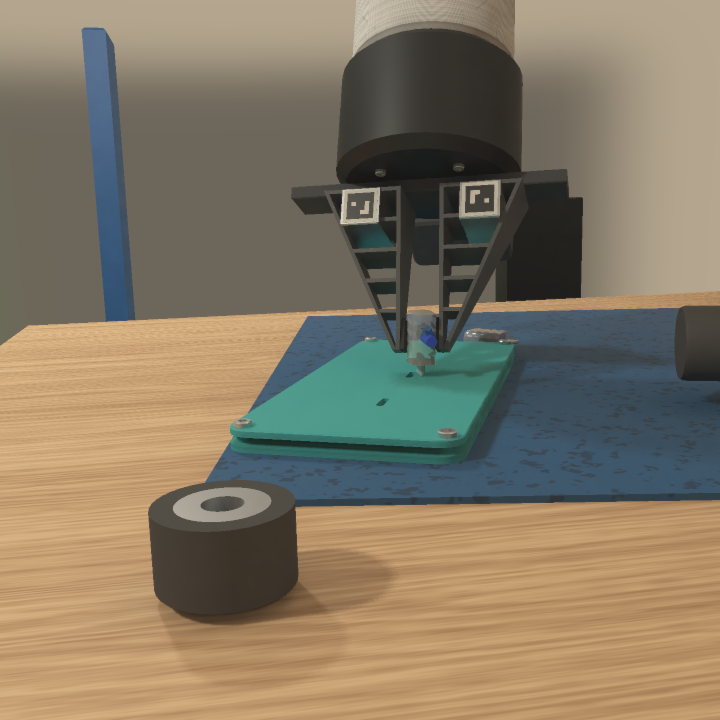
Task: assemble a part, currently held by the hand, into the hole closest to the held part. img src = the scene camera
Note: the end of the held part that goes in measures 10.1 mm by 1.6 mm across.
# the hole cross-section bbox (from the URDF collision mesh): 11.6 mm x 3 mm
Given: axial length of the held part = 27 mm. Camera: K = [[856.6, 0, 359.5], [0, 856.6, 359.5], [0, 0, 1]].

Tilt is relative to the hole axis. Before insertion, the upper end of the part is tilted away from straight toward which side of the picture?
Right
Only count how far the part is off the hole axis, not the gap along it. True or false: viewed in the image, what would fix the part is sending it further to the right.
False
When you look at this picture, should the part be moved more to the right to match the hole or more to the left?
left
